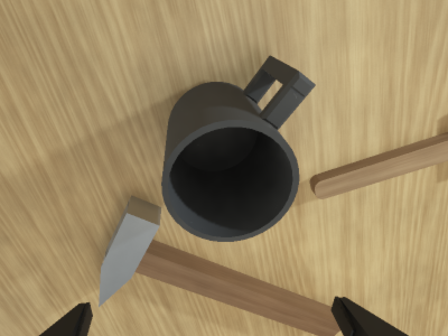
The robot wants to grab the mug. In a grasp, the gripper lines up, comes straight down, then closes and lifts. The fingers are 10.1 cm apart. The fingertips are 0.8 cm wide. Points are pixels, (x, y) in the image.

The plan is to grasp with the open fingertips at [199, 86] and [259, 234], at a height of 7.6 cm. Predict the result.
It's held firmly, and lifts cleanly.
